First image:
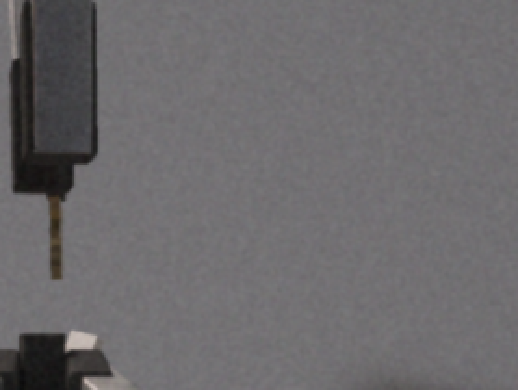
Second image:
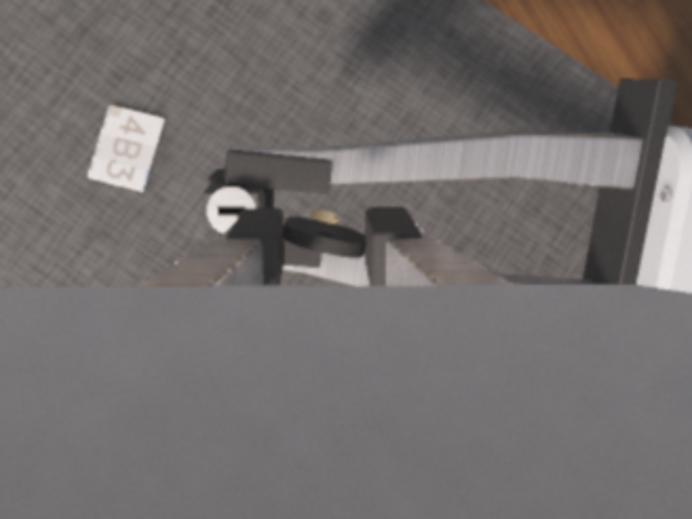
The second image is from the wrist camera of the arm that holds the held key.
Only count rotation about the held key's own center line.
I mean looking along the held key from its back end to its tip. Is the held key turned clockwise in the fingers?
Yes
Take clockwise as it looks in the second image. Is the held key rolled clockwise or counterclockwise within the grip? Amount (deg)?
Clockwise, 13.6 degrees
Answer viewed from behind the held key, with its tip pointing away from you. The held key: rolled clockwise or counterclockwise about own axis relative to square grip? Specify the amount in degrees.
Clockwise, 13.6 degrees
